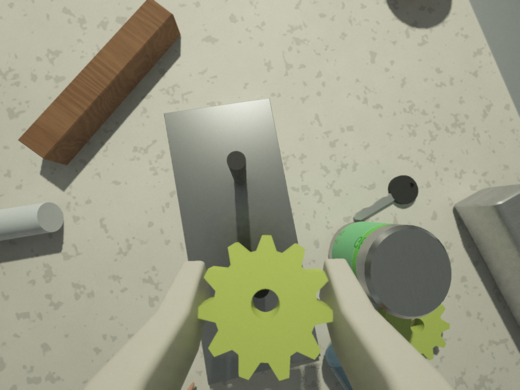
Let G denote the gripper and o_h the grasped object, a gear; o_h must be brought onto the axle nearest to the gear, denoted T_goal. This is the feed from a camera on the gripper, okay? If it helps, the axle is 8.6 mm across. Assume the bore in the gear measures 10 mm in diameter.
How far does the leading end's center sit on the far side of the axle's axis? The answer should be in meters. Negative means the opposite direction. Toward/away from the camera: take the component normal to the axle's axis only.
0.0006
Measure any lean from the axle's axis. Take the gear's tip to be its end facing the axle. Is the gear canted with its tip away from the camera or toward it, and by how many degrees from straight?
Tip away from the camera, 8°
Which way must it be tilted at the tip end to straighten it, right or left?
left
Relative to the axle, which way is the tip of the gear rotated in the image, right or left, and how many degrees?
Right, 3 degrees
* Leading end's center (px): (265, 297)
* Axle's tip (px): (259, 287)
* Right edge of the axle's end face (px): (269, 285)
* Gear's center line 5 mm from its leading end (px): (265, 301)
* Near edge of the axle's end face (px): (257, 277)
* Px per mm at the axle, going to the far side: 2.4
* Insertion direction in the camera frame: [-0.08, 0.08, 0.99]
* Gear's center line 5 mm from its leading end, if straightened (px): (266, 303)
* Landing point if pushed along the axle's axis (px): (263, 288)
